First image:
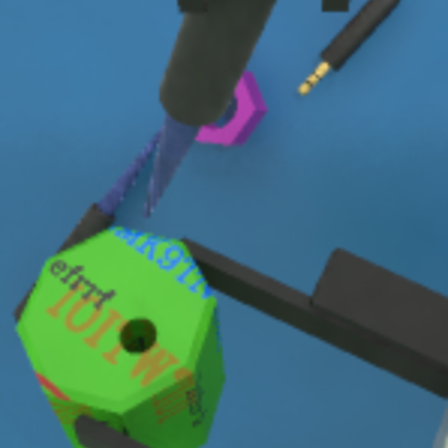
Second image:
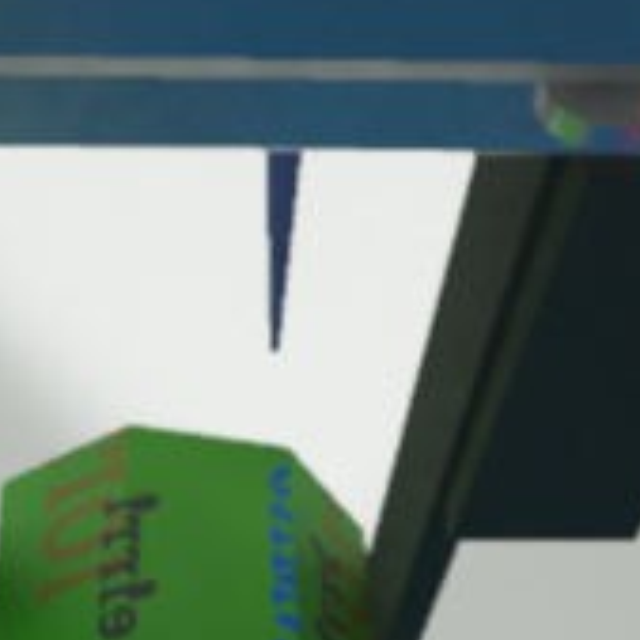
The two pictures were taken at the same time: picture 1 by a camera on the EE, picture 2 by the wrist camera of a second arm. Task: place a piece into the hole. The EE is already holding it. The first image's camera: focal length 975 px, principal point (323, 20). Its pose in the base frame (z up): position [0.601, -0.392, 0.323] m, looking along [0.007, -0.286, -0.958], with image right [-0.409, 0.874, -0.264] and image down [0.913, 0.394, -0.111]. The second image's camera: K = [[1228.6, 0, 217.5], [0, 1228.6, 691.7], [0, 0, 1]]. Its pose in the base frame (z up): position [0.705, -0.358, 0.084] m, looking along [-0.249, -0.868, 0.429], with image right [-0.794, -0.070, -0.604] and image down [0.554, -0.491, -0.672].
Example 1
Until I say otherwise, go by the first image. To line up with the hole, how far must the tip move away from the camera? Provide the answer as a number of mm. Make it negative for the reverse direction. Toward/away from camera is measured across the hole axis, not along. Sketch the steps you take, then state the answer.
The first image: tip at (146, 215), hole at (138, 335)
The second image: tip at (274, 350), hole at (148, 498)
Let g be the gap along the axis, d the offset away from the first image's camera, and s the offset to the right in the first image
s ≈ 6.4 mm
In the first image it looks 19.3 mm out along the axis: 0.39 g + 0.92 d - 0.04 s = 19.3
In the second image it looks 16.3 mm out along the axis: 0.78 g - 0.4 d + 0.47 s = 16.3
Solving: g = 23.0 mm, d = 11.5 mm
=> -11.5

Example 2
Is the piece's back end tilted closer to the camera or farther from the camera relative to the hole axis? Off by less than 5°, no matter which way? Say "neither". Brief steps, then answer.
Tip at (146, 215)
50 mm back along its center line: (204, 70)
If it were straight, that would be at (109, 41)
The difference has a component of 42.0 px closer to the camera
At about 5.67 px/mm, that's 42.0 / 5.67 = 7.4 mm
Its back end leans asin(7.4 / 50) = 9° that way, so its tip points farther from the camera
=> closer

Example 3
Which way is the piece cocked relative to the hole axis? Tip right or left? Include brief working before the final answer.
Tip at (146, 215)
50 mm back along its center line: (204, 70)
If it were straight, that would be at (109, 41)
The difference has a component of 84.2 px right
At about 7.32 px/mm, that's 84.2 / 7.32 = 11.5 mm
Its back end leans asin(11.5 / 50) = 13° that way, so its tip points left
=> left

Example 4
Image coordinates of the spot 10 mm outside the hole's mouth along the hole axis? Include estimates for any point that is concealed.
(132, 314)

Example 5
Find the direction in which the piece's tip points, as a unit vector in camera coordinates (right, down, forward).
[-0.30, 0.56, 0.77]

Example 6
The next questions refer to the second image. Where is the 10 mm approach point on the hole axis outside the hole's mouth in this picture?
(151, 419)

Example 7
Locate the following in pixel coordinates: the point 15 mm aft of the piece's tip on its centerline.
(280, 227)

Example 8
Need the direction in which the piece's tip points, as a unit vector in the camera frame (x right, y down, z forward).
[-0.05, 0.97, -0.24]

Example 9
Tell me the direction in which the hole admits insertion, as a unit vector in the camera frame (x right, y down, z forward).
[0.00, 0.87, -0.49]

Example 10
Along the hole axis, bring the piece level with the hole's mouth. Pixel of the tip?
(280, 520)

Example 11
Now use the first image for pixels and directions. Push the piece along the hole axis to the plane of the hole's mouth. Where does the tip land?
(158, 271)
